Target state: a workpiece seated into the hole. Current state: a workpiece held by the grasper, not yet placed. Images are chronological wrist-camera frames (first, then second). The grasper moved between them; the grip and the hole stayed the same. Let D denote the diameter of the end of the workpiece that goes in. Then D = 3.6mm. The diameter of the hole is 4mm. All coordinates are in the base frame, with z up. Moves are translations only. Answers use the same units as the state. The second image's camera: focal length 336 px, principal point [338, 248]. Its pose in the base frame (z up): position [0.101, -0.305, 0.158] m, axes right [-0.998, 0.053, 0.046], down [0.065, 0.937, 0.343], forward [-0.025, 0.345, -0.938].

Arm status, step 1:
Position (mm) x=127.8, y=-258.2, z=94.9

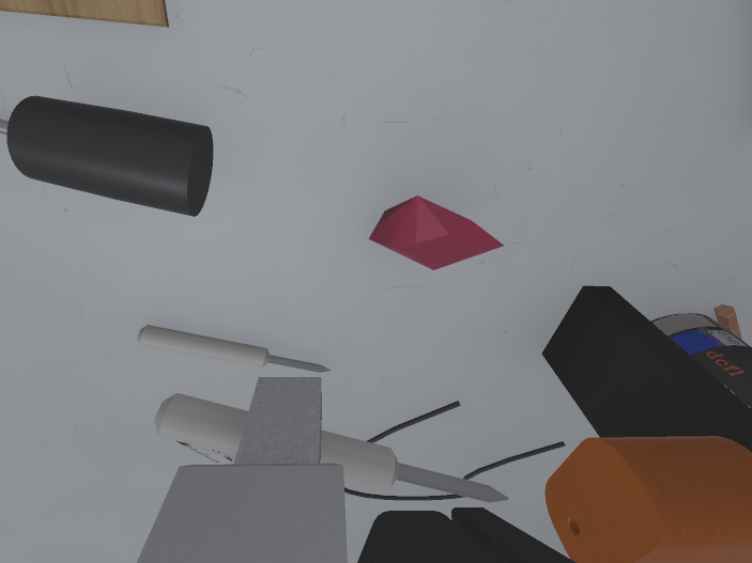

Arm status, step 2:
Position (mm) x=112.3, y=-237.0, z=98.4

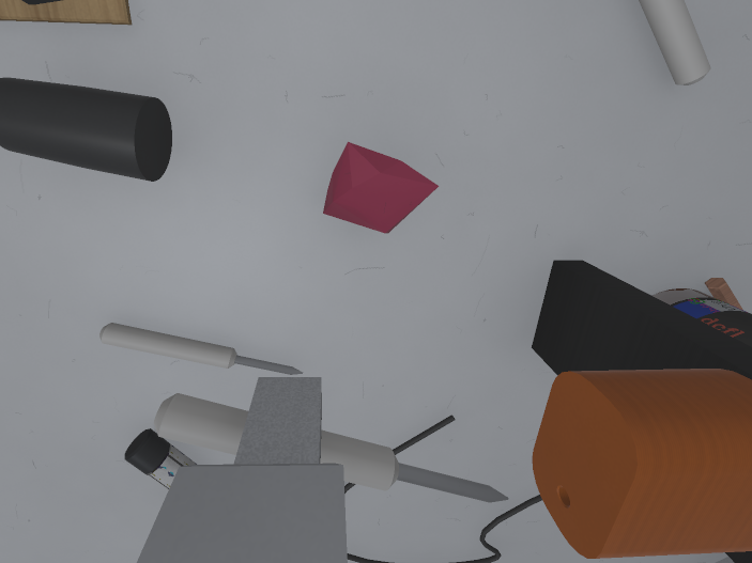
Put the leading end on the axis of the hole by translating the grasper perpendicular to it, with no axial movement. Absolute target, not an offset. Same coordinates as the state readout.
x=112.3, y=-236.9, z=98.3
